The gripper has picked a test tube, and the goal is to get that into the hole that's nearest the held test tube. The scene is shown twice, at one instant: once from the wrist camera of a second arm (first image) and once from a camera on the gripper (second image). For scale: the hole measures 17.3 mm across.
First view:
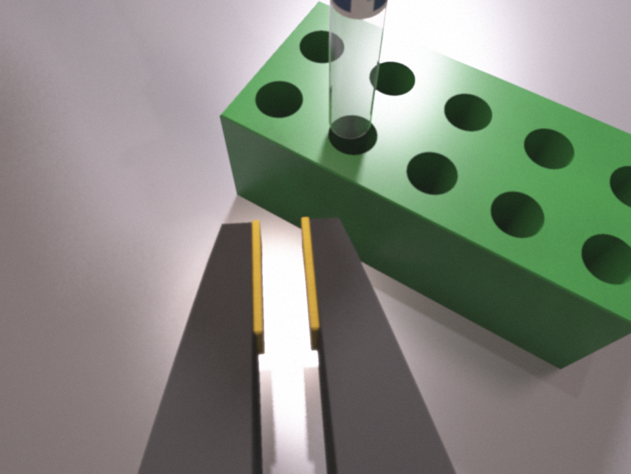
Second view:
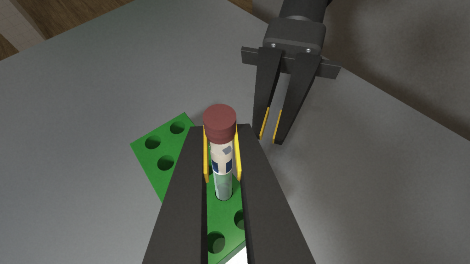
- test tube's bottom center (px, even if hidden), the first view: (349, 121)
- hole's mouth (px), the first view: (352, 134)
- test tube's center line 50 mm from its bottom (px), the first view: (358, 9)
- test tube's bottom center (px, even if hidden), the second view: (223, 193)
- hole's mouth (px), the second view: (224, 191)
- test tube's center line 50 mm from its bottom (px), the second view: (222, 168)
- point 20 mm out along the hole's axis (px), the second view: (221, 184)
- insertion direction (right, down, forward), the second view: [0.05, 0.52, 0.85]
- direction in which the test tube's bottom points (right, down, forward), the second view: [-0.02, 0.58, 0.81]
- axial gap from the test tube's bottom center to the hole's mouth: 4.3 mm
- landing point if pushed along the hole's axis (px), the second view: (224, 194)
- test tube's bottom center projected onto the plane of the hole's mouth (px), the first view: (348, 129)

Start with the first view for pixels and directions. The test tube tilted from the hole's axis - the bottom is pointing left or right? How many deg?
right, 1°

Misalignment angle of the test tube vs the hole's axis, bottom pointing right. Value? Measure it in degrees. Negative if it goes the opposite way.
+1

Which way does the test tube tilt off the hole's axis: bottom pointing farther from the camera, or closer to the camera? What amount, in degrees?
farther, 6°

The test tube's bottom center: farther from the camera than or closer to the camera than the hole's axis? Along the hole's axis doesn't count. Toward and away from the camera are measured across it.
farther

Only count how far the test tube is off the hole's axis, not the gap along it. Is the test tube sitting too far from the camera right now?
Yes

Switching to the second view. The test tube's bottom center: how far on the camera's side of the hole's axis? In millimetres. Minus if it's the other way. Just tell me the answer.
+2.5

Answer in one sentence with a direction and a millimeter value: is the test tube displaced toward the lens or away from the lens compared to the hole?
It is displaced 2.5 mm toward the lens.
